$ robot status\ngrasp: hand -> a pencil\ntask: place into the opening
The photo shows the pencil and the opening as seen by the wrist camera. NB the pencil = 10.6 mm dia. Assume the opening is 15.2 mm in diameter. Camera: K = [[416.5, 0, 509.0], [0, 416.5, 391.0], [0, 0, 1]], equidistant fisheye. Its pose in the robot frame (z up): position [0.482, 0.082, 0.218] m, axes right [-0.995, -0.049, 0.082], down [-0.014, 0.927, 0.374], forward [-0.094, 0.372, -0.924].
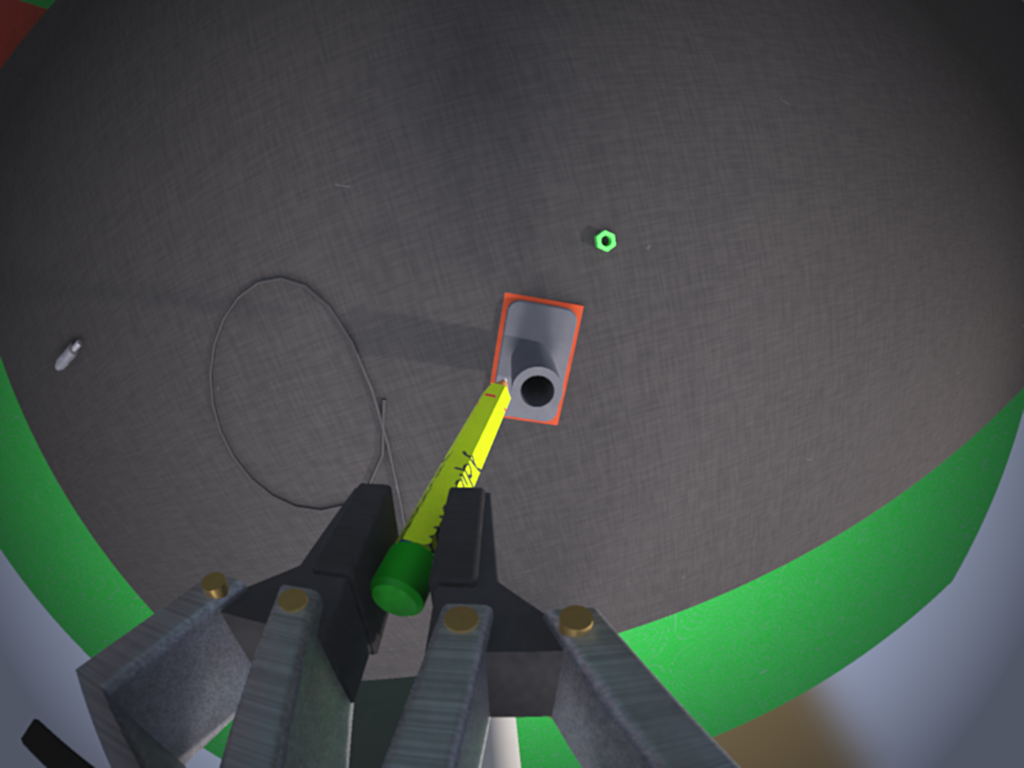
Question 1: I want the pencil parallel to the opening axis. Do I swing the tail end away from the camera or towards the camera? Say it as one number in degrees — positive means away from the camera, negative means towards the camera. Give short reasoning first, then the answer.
Leading end at (505, 379)
50 mm back along its center line: (478, 432)
If it were straight, that would be at (504, 434)
The difference has a component of 2.8 px towards the camera
At about 2.9 px/mm, that's 2.8 / 2.9 = 1.0 mm
Its tail end leans asin(1.0 / 50) = 1° that way, so its leading end points away from the camera
Answer: 1
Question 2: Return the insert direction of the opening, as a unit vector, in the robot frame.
[-0.08, 0.01, -1.00]
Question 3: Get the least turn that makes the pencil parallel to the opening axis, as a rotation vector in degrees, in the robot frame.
[0, -9, 0]
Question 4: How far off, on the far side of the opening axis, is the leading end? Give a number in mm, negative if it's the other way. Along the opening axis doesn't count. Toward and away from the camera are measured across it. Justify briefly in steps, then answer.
Leading end at (505, 379), opening at (537, 391)
Gap along the axis ≈ 6.6 mm
Pushed straight in, it lands at (505, 374)
Its miss has a component of 20.2 px towards the camera
Scale that way ≈ 2.15 px/mm
Offset = 20.2 / 2.15 = 9.4 mm
Answer: -9.4
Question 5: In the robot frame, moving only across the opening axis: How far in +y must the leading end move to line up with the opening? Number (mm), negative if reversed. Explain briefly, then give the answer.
Move right ≈ 13.3 mm, along [-0.99, -0.15, 0.07]
Move away from the camera ≈ 9.4 mm, along [-0.15, 0.99, 0.02]
y: 13.3 × -0.15 + 9.4 × 0.99 = 7.3 mm
Answer: 7.3
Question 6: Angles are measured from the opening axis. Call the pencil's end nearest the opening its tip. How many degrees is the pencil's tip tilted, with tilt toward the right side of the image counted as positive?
9°
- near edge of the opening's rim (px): (536, 375)
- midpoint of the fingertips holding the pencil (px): (424, 528)
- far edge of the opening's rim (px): (538, 407)
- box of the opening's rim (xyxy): [520, 375, 554, 407]
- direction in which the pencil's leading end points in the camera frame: [0.16, -0.36, 0.92]
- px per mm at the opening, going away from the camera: 2.1
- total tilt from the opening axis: 9°
